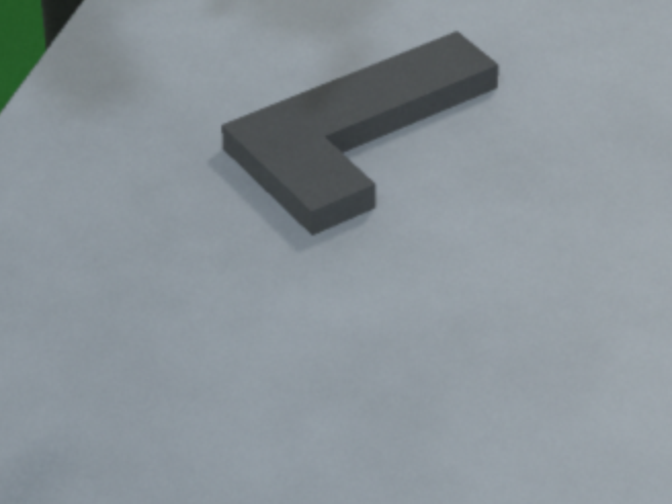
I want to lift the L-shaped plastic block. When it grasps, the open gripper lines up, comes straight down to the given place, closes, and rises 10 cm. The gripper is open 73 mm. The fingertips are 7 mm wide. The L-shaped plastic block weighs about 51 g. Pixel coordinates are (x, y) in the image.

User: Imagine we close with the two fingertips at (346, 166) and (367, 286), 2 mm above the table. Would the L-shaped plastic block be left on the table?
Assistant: Yes
